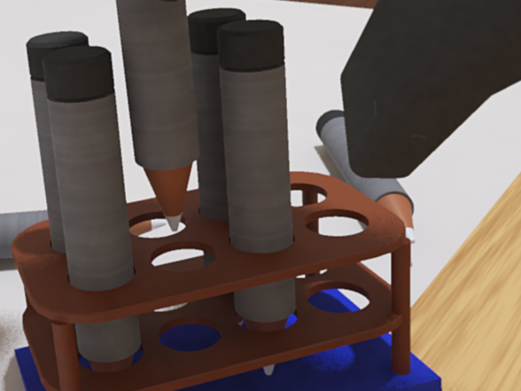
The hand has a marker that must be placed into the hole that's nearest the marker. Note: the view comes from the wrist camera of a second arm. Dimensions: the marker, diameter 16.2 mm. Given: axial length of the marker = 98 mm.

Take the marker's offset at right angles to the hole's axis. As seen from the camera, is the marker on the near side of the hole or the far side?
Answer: far

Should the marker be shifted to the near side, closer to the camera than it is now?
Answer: Yes

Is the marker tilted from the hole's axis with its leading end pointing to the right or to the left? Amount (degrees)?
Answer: Right, 1 degree

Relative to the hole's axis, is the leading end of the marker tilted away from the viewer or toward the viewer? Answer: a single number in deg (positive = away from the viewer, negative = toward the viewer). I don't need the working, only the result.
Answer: 4

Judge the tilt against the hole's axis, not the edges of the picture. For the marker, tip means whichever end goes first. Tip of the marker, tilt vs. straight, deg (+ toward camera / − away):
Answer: -4°
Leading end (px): (174,230)
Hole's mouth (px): (183,255)
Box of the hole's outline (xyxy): [150, 241, 216, 271]
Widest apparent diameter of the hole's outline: 67 px
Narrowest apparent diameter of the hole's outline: 30 px
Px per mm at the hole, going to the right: 3.9
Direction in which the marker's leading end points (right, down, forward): [0.12, 0.93, 0.35]
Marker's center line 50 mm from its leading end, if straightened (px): (158,39)
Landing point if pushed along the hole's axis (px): (176,253)
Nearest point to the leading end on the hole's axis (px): (181,232)
